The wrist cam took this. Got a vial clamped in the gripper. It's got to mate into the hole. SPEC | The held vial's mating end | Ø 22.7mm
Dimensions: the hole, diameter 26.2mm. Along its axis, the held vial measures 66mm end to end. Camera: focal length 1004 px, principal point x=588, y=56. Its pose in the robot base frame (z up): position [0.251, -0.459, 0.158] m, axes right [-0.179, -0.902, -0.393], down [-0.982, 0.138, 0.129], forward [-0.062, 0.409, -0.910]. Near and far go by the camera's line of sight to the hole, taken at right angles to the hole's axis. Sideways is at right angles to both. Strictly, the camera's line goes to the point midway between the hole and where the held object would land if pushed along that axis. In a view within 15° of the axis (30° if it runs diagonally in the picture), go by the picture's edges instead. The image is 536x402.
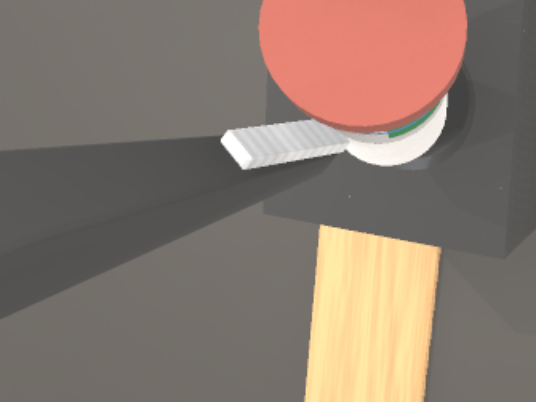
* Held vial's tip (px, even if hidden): x=388, y=108
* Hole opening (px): x=405, y=97
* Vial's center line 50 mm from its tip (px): x=372, y=52
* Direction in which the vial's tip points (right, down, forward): [-0.14, 0.22, 0.97]
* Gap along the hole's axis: 6 mm
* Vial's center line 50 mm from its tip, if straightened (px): x=236, y=174
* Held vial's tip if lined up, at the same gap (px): x=392, y=102
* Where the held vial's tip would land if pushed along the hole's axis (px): x=401, y=103

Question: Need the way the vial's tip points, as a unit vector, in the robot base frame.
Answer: [-0.25, 0.55, -0.79]

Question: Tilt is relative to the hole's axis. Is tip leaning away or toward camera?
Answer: away

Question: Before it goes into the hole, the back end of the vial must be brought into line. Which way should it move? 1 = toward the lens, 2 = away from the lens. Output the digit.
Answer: 2

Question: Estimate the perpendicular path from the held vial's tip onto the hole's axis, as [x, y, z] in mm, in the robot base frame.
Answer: [1.1, -1.2, -0.1]

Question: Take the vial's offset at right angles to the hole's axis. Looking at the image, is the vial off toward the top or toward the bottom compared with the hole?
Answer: It's off toward the bottom of the image.

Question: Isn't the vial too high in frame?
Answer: No

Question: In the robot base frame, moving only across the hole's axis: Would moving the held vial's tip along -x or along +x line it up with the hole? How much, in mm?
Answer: +x, 1 mm

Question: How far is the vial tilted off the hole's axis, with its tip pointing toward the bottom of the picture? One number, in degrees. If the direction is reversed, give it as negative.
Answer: 10

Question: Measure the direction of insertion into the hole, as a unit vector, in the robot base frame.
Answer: [0.04, 0.13, -0.99]

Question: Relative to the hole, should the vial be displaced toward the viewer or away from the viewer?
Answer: Toward the viewer

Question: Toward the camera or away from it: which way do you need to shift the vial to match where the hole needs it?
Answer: Toward
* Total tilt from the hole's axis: 32°
